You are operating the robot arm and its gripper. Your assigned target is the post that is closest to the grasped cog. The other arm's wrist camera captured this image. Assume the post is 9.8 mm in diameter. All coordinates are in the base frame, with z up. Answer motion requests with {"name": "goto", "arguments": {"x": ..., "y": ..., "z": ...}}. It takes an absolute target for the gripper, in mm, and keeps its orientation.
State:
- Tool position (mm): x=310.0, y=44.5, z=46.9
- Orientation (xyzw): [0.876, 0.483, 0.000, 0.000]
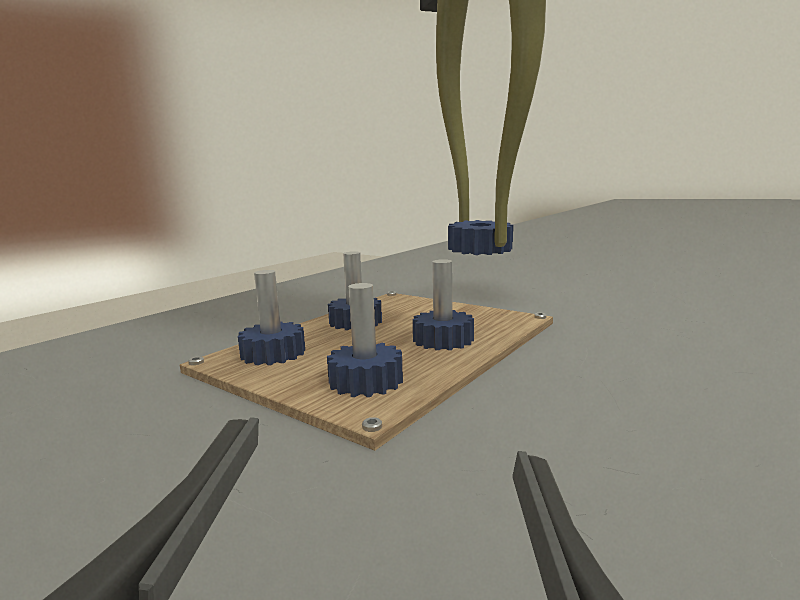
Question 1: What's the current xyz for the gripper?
x=310.0, y=44.5, z=46.9
